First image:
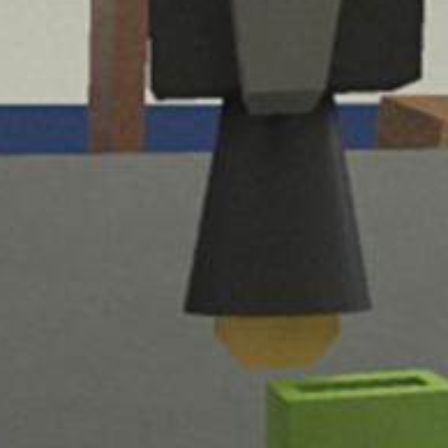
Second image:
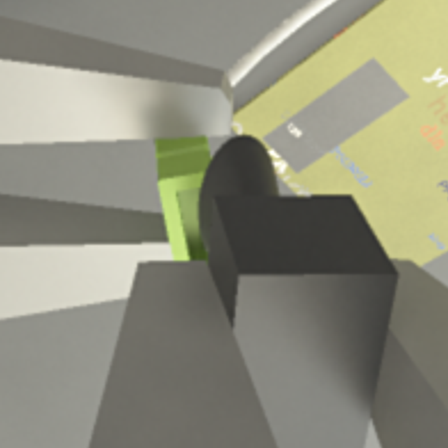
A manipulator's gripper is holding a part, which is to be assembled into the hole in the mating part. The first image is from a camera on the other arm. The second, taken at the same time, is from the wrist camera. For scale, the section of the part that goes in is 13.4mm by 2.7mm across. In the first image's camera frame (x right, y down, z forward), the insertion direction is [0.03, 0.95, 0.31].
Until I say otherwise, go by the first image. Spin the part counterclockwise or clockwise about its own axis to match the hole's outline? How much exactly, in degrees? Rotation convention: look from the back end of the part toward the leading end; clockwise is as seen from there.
13° counterclockwise
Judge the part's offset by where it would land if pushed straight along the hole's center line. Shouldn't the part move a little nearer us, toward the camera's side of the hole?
Yes
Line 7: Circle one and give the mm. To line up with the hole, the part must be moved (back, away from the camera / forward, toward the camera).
Forward, toward the camera, 3 mm
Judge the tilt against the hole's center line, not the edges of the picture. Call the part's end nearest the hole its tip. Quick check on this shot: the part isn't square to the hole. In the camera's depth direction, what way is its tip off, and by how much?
Toward the camera, 3°
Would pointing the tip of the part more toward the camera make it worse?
Yes
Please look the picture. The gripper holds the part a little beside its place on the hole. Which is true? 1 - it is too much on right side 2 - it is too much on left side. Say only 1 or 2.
2
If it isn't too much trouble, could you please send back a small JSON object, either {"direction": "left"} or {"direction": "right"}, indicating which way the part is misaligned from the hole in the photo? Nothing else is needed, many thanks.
{"direction": "left"}
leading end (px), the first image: (276, 366)
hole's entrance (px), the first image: (360, 384)
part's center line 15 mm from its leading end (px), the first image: (277, 229)
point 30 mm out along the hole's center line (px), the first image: (375, 88)
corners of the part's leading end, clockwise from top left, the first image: (241, 365), (309, 364), (311, 367), (242, 368)
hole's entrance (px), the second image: (195, 231)
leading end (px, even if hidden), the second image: (229, 182)
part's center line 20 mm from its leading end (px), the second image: (255, 254)
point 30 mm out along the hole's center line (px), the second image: (213, 353)
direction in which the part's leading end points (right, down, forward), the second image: [0.02, -0.50, 0.87]
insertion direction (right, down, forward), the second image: [0.08, -0.51, 0.86]
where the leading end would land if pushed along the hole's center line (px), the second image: (228, 179)
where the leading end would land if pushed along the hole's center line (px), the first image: (275, 375)
